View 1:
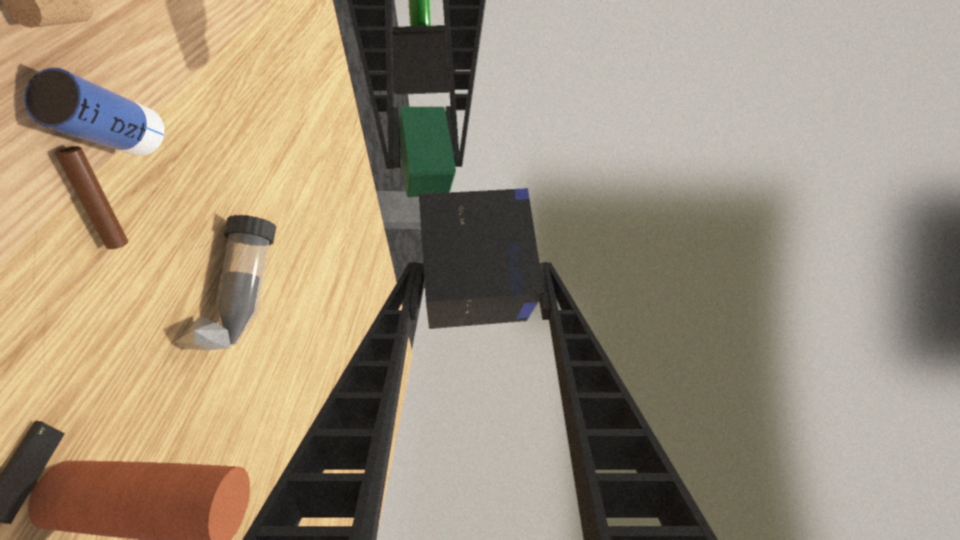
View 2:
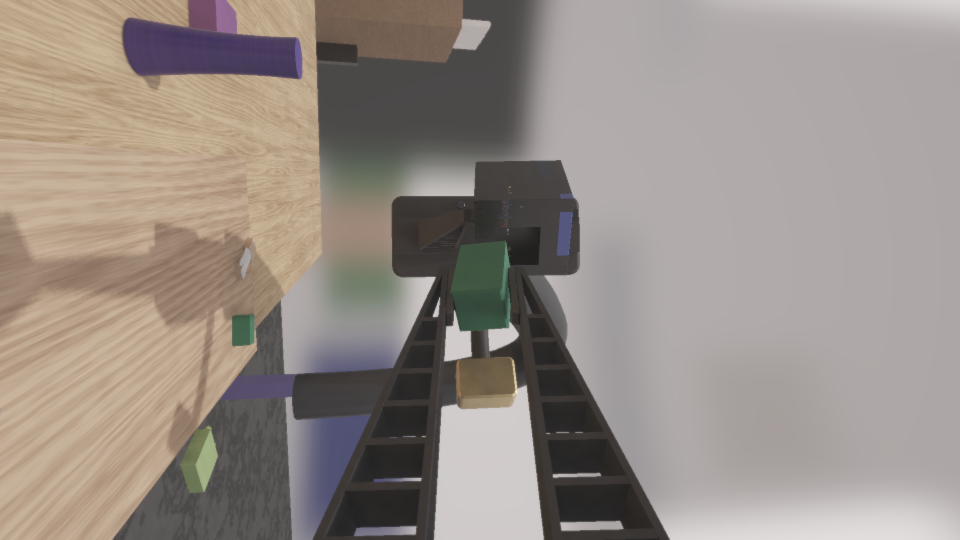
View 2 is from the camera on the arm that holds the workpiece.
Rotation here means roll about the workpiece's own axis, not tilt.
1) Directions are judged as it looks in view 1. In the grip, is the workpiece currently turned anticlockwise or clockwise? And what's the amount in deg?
8.1° clockwise
